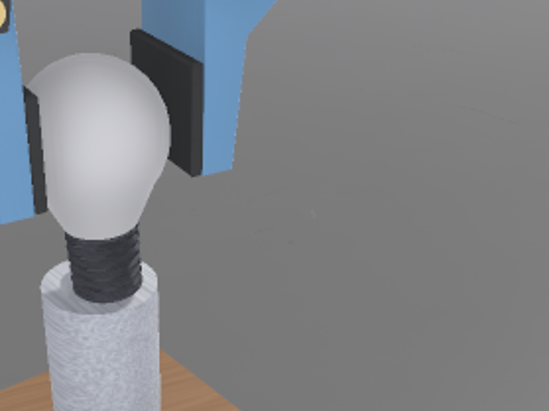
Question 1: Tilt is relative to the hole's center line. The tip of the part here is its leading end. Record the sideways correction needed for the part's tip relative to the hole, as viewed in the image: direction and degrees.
Left, 2°
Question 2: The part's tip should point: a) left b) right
a
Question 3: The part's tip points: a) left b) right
b
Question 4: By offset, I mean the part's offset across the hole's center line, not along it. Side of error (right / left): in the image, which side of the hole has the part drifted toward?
Right
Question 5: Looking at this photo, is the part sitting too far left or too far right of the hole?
It's sitting too far right.
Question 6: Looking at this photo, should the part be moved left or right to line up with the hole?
It should be moved left.
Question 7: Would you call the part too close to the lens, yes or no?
Yes
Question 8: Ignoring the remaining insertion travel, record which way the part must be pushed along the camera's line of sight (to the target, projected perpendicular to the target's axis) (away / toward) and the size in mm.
Away, 3.5 mm
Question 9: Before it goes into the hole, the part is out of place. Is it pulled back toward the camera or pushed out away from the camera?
Pulled back
